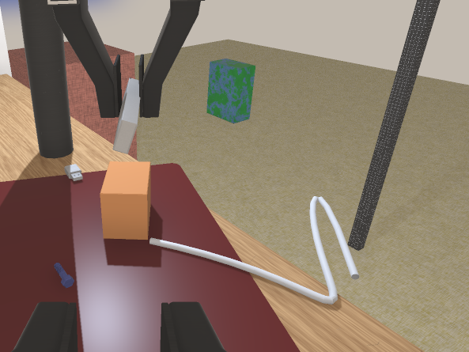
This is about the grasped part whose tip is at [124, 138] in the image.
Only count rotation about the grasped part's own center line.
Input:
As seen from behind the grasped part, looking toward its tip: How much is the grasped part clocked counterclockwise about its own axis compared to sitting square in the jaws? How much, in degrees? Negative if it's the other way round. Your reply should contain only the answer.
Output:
+18
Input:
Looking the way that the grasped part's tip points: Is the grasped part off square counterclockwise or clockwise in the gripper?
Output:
counterclockwise
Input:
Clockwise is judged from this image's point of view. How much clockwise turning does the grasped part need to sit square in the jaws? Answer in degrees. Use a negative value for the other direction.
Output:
-18
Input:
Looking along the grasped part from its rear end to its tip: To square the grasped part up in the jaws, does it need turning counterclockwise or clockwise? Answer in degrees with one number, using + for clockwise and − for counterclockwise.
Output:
+18
